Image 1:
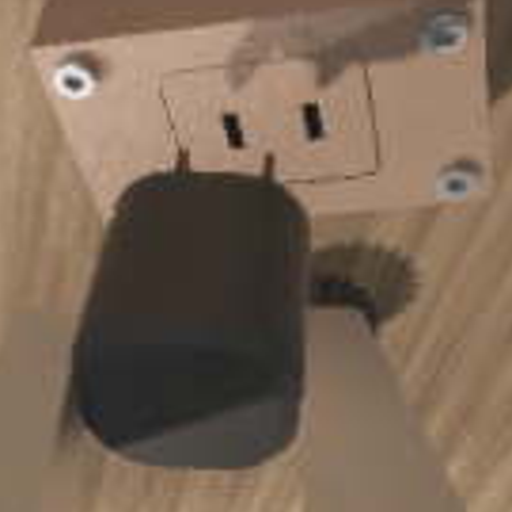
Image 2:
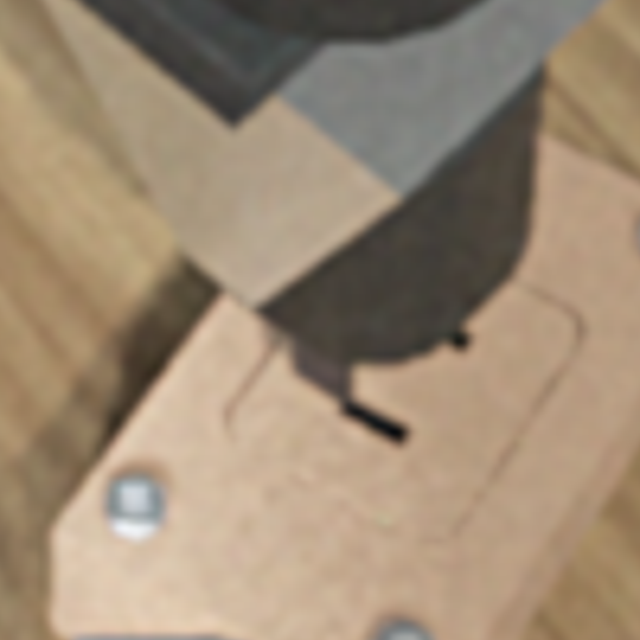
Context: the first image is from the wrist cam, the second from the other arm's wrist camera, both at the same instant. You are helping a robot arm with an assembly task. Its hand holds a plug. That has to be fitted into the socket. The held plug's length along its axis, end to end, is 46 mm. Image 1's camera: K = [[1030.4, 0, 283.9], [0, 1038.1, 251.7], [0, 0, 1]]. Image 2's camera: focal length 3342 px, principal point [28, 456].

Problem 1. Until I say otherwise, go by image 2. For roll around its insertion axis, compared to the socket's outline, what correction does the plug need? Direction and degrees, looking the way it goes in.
Counterclockwise 9°
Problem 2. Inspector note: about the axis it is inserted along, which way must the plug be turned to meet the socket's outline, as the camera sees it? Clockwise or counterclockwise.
counterclockwise
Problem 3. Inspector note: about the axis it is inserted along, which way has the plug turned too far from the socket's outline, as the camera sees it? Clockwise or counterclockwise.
clockwise
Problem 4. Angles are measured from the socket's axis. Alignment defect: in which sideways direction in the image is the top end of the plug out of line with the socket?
Left
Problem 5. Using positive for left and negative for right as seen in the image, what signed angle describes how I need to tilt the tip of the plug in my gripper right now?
5°
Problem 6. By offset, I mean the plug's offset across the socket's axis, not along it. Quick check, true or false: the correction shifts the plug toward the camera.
False
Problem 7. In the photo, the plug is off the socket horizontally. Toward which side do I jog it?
The right side
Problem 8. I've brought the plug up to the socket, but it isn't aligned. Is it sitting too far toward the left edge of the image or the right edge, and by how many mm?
The left edge, 4.3 mm
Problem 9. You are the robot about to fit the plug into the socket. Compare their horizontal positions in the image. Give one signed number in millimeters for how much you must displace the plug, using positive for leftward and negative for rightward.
-4.3 mm
